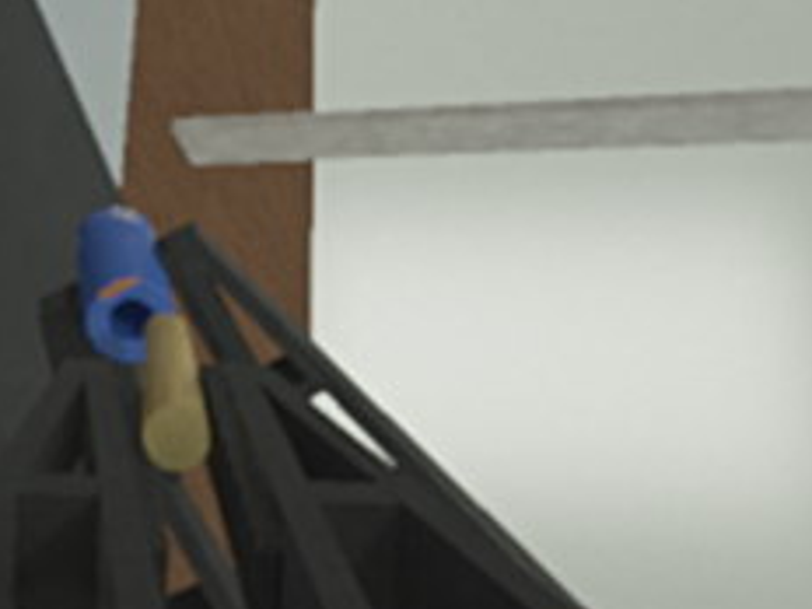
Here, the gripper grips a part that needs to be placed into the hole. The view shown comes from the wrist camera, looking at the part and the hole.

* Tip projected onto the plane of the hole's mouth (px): [157, 301]
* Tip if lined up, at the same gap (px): [137, 356]
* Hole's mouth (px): [130, 322]
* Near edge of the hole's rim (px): [126, 302]
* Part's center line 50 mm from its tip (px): [175, 423]
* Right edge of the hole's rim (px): [152, 317]
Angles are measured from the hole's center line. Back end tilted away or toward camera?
toward
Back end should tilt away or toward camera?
away
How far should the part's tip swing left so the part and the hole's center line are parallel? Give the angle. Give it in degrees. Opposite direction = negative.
2
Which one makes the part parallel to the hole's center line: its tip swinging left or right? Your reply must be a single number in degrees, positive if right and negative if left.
-2
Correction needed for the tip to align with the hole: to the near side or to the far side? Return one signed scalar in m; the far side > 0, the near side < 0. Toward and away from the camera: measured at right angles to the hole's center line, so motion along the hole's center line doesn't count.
0.0021
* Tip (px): [166, 334]
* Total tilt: 18 deg
